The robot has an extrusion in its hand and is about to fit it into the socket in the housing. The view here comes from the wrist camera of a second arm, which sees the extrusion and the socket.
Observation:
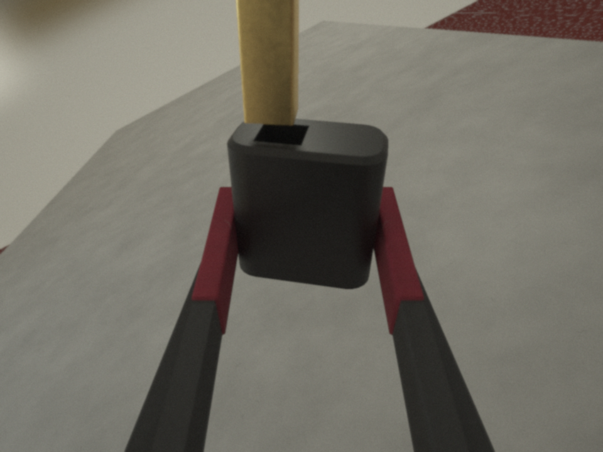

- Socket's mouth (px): (282, 133)
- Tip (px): (272, 115)
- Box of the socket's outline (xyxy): [252, 121, 309, 145]
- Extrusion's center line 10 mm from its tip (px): (270, 65)
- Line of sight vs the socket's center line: 66°
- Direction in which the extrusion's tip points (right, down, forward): [-0.01, 0.82, 0.57]
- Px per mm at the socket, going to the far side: 2.0
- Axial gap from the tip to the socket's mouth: 4.7 mm
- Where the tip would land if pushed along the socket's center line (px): (272, 136)
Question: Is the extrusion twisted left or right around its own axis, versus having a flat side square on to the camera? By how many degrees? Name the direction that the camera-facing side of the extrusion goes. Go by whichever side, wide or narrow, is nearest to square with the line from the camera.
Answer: 9° left
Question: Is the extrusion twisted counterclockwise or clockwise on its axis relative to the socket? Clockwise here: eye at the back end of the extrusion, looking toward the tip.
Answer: Counterclockwise
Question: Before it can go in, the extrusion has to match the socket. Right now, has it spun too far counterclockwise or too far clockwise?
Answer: counterclockwise
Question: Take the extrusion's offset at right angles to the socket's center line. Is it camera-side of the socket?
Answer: Yes.
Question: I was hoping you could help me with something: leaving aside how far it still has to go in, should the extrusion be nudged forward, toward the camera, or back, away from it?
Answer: back
